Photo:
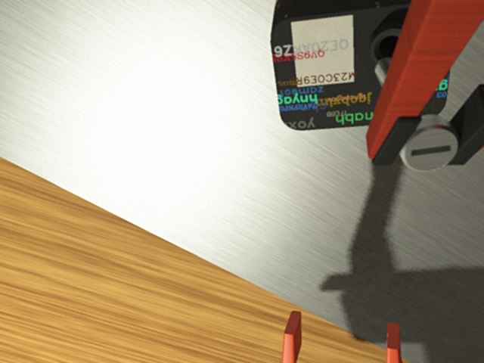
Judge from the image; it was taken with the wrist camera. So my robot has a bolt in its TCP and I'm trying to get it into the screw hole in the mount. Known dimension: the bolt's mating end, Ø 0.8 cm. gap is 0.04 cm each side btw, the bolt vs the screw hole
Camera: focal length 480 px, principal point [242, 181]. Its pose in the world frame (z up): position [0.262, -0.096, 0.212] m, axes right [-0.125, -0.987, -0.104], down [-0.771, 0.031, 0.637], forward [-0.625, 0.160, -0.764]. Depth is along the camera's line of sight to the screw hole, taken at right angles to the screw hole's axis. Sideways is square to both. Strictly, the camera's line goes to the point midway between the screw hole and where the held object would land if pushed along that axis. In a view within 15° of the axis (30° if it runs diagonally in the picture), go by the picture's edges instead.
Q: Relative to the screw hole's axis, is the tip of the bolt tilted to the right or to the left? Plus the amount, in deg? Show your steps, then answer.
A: Tip at [385, 67]
50 mm back along its center line: [430, 148]
If it were straight, that would be at [409, 152]
The difference has a component of 21.1 px to the right
At about 3.98 px/mm, that's 21.1 / 3.98 = 5.3 mm
Its tail end leans asin(5.3 / 50) = 6° that way, so its tip points to the left
So: 6° left
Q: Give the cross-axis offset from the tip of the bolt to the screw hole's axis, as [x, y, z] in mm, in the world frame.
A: [0.5, -3.6, 0.0]
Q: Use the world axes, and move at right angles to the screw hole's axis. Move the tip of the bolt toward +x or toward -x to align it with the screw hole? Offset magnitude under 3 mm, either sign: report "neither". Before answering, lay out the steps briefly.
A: Move to the right ≈ 3.6 mm, along [0.31, -0.95, 0.00]
Move further from the camera ≈ 0.6 mm, along [-0.95, -0.31, 0.00]
x: 3.6 × 0.31 + 0.6 × -0.95 = 0.5 mm
So: neither
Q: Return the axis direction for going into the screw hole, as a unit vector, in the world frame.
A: [0.00, 0.00, -1.00]
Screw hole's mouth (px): [391, 48]
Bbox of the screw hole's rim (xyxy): [379, 37, 403, 59]
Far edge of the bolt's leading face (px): [388, 76]
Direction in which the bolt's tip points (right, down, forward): [0.00, -0.62, 0.79]
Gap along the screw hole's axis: 13.7 mm
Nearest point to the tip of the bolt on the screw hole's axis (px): [396, 65]
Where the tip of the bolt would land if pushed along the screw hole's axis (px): [381, 50]
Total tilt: 6°
